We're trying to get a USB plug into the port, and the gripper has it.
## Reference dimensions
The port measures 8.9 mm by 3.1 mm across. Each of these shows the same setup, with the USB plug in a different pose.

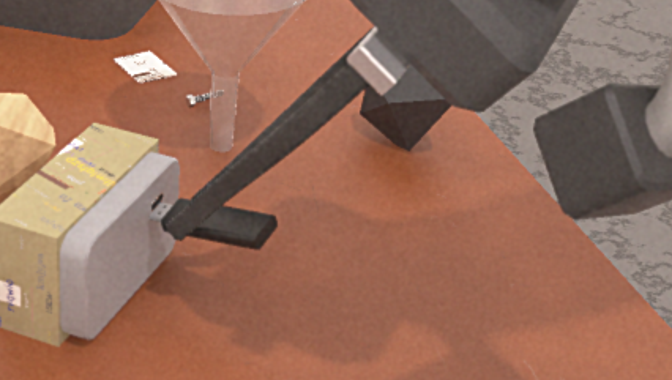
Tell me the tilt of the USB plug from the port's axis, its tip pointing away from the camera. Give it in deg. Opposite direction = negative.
14.6
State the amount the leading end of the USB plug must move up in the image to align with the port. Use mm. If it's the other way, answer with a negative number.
3.2
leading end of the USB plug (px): (155, 211)
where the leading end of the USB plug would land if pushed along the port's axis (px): (152, 210)
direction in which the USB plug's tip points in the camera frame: [-0.78, -0.15, 0.61]

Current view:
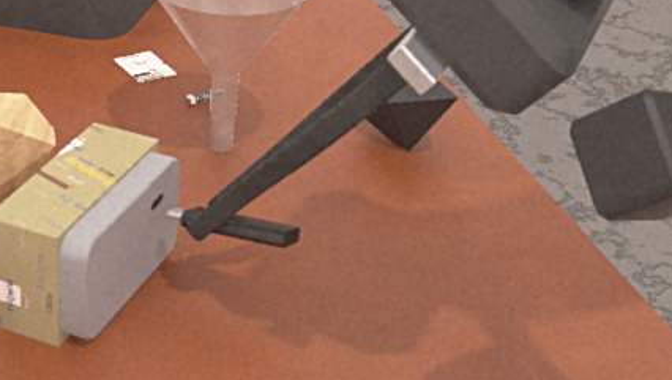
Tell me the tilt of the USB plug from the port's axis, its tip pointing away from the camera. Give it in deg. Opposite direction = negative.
5.5
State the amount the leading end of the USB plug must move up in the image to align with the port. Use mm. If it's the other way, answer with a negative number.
2.2
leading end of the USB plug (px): (171, 212)
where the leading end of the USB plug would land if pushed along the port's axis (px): (156, 208)
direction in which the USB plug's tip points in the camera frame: [-0.86, -0.18, 0.48]

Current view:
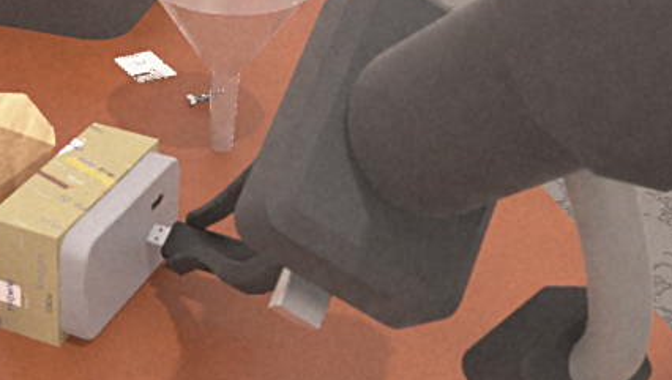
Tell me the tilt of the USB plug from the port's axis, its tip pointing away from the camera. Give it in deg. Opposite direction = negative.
1.2
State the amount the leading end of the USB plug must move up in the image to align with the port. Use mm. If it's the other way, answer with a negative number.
11.1
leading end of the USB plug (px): (151, 233)
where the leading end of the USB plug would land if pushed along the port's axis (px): (150, 233)
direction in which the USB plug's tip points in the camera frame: [-0.87, -0.26, 0.41]

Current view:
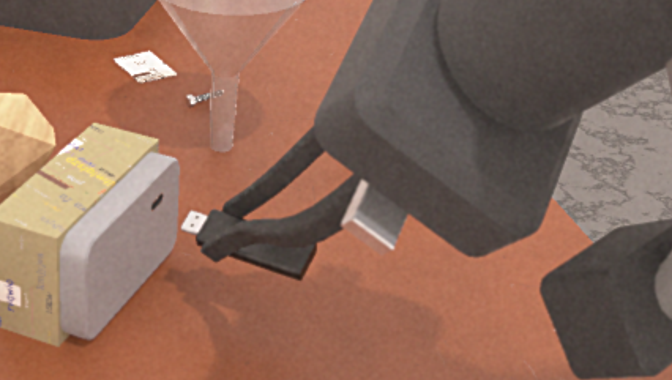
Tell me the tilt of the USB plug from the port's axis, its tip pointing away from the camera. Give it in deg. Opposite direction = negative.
0.8
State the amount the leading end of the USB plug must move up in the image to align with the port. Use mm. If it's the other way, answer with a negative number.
3.4
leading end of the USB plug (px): (186, 220)
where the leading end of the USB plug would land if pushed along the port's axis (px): (150, 210)
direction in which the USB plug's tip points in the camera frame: [-0.86, -0.30, 0.40]

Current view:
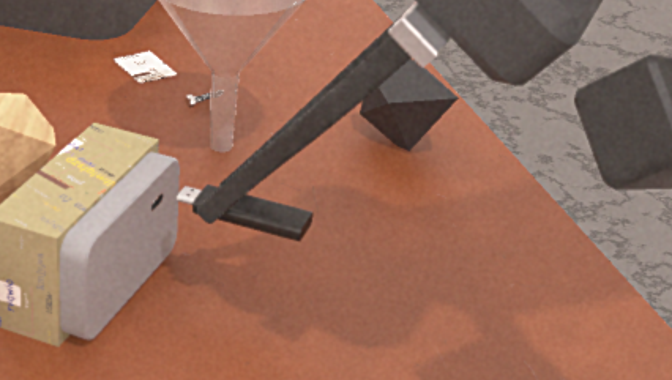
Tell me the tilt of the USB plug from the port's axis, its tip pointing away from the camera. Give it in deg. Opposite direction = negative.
-3.2
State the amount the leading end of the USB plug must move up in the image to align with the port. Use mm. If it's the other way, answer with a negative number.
-5.0
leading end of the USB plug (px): (180, 193)
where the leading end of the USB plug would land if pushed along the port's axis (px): (159, 187)
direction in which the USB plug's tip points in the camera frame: [-0.91, -0.25, 0.34]

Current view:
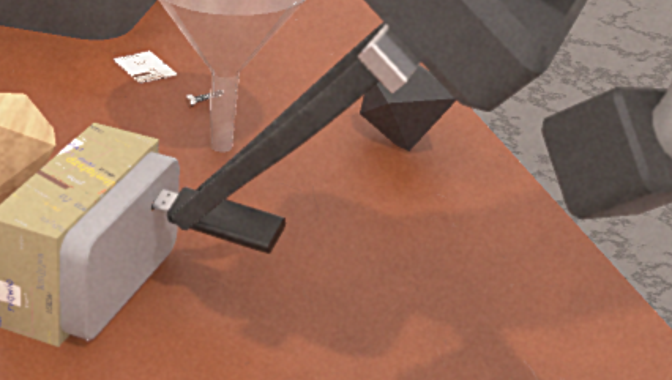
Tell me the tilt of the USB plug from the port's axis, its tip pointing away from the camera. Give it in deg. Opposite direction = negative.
2.3
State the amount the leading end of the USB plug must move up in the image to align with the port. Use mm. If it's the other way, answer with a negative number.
-1.3
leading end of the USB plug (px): (158, 198)
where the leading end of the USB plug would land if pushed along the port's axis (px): (157, 198)
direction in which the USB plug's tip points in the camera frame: [-0.86, -0.28, 0.43]

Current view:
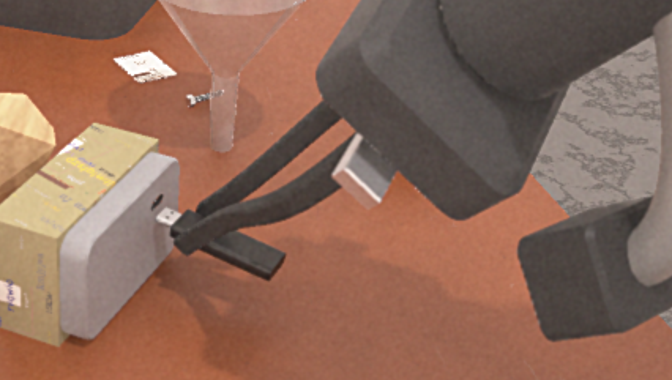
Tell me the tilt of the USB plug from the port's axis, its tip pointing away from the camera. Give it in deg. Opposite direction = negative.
-4.7
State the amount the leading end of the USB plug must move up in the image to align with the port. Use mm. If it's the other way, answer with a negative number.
3.7
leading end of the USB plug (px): (160, 214)
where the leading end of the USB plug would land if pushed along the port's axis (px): (156, 213)
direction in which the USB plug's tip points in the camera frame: [-0.86, -0.40, 0.31]

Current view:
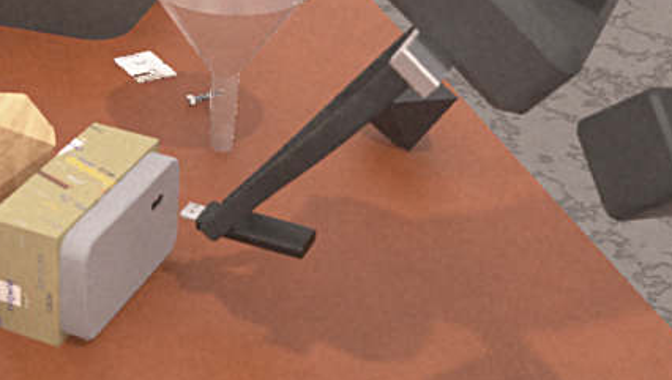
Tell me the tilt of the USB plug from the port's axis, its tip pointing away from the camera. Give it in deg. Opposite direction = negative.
0.0
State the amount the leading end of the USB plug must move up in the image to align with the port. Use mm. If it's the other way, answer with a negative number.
0.0
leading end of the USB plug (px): (185, 209)
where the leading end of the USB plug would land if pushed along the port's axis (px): (157, 202)
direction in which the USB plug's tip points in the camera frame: [-0.88, -0.25, 0.39]
